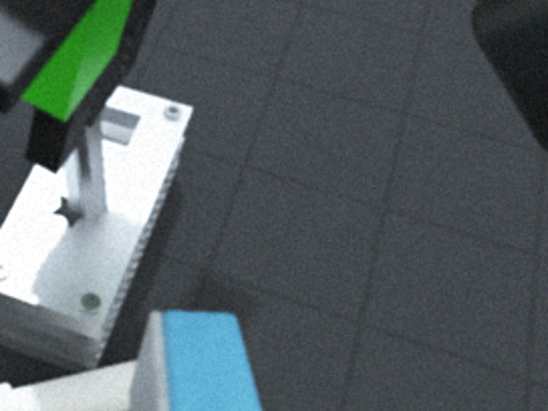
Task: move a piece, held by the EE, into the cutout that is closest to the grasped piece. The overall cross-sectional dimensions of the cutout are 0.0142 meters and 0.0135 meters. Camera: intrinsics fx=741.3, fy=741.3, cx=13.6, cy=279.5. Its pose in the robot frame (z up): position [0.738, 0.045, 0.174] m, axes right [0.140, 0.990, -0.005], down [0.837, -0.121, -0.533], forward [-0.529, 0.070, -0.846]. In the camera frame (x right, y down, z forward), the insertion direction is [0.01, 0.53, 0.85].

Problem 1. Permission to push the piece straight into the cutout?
Not yet. Tilt the piece's upper end 8° right and 2° to the far side, pivoting on its bottom. Roll it 7° counterclockwise, as seen from its upper end. Shift the piece 5.5 mm left and 1.0 mm to the near side. Then guide it straight in.
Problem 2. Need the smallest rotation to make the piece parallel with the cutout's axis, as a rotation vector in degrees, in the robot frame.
[-9, 0, 0]
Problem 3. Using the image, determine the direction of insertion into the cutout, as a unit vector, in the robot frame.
[0.00, 0.00, -1.00]
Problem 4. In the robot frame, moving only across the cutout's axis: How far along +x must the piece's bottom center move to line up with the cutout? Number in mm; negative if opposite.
-0.5
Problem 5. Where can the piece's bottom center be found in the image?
(90, 206)
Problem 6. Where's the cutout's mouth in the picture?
(72, 209)
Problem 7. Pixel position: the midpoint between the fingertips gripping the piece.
(81, 112)
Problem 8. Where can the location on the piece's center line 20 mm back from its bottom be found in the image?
(85, 165)
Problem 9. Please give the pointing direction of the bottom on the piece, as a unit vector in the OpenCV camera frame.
[0.16, 0.51, 0.85]
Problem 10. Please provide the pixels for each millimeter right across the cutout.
3.2
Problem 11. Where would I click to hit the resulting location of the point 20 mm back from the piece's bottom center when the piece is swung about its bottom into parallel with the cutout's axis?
(95, 163)
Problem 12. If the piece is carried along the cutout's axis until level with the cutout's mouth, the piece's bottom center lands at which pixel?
(89, 208)
